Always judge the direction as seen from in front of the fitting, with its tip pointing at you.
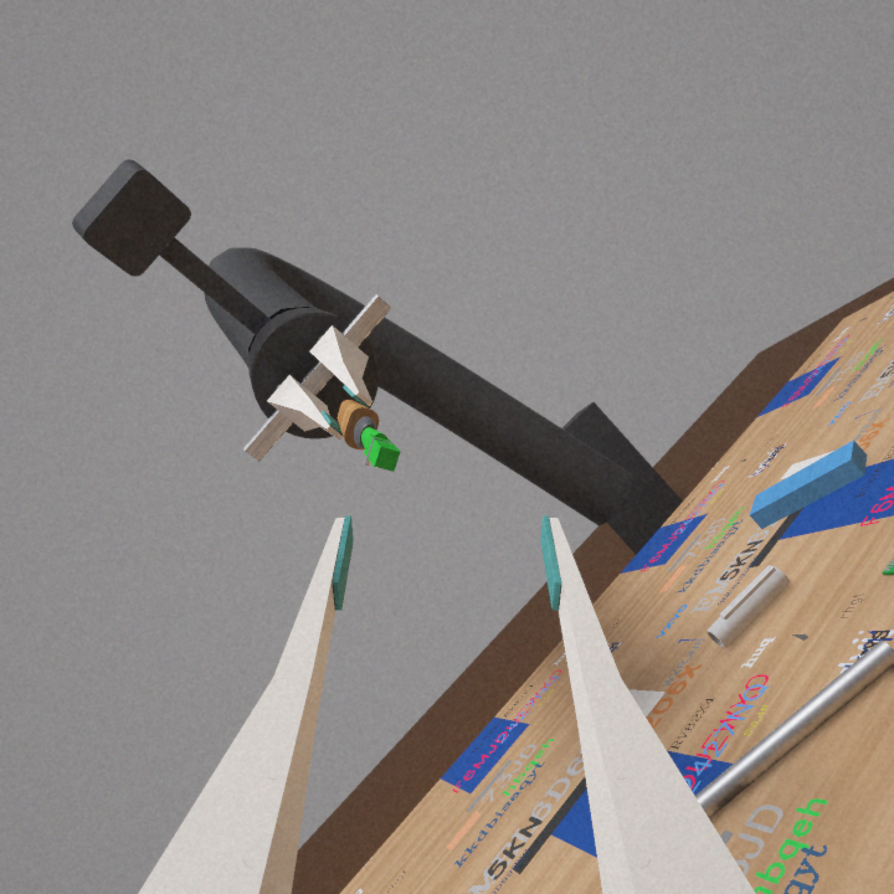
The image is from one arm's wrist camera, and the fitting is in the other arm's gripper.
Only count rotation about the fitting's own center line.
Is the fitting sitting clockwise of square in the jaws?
No
